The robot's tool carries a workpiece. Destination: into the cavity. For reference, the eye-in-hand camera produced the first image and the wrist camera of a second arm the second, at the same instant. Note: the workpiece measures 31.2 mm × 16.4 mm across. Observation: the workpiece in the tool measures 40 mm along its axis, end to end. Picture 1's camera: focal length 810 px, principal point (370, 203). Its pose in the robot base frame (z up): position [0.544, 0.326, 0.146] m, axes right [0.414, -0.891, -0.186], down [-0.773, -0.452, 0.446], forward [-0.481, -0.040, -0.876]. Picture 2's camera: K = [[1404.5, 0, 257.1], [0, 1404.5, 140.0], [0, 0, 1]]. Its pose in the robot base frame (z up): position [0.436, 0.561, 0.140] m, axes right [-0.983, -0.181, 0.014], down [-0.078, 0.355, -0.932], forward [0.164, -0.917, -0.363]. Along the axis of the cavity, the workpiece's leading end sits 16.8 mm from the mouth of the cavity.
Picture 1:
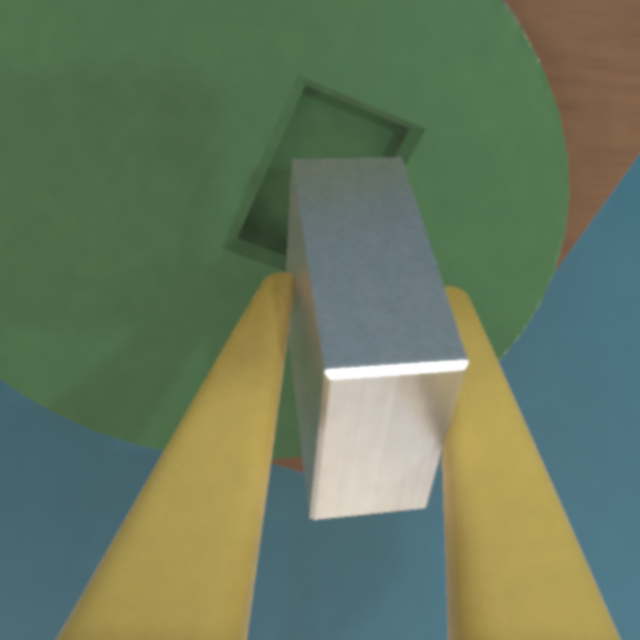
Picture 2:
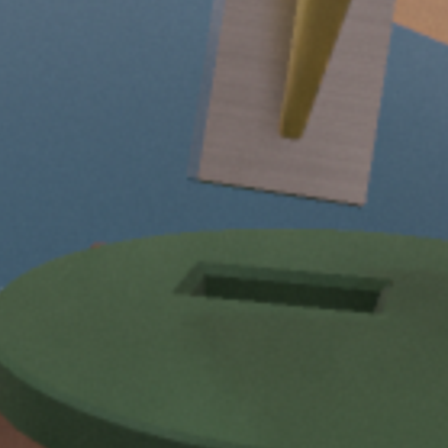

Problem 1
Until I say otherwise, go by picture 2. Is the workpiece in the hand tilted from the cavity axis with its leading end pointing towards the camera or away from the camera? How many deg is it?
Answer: 12° towards
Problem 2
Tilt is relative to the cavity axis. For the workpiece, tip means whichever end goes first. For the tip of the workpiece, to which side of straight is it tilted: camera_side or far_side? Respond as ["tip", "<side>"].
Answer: ["tip", "camera_side"]
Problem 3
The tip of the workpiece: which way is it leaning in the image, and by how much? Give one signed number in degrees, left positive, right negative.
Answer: 6°
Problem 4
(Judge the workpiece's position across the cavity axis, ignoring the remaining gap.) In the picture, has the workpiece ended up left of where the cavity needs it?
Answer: Yes
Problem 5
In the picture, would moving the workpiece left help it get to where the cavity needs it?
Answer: No
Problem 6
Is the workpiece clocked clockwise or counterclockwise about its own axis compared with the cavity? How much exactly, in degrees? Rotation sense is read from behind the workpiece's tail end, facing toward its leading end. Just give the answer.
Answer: 19° counterclockwise
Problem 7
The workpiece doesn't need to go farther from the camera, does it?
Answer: No, it doesn't.
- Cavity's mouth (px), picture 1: (319, 191)
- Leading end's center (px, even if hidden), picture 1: (338, 233)
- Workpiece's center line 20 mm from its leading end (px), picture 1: (358, 328)
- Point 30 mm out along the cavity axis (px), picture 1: (306, 295)
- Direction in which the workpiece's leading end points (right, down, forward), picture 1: [-0.17, -0.64, 0.75]
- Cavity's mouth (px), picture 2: (285, 286)
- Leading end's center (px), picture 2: (273, 193)
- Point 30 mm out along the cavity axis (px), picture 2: (293, 128)
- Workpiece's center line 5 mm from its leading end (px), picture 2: (277, 167)
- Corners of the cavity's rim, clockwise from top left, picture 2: (206, 264), (381, 281), (372, 310), (183, 291)
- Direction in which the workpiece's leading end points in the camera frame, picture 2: [-0.15, 0.99, -0.03]
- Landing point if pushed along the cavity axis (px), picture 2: (268, 280)
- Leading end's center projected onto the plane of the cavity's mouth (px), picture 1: (342, 181)
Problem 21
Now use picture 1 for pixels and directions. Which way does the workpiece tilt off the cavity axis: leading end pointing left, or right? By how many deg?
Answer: 11° left
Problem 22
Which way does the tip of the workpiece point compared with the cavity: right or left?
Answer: Left
